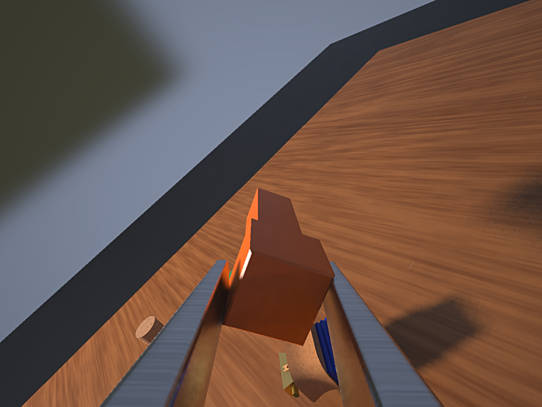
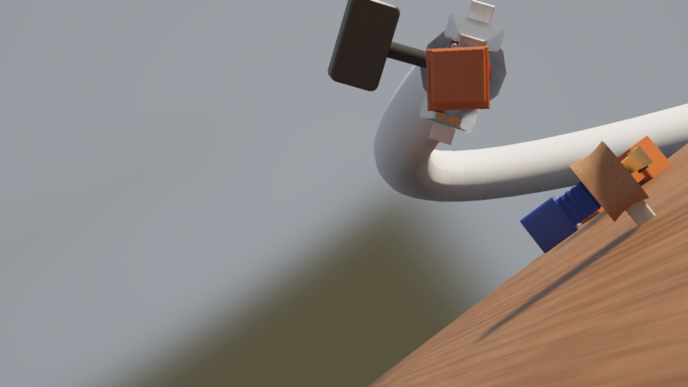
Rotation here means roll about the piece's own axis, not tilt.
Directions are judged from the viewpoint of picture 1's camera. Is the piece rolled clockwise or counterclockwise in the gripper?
Clockwise
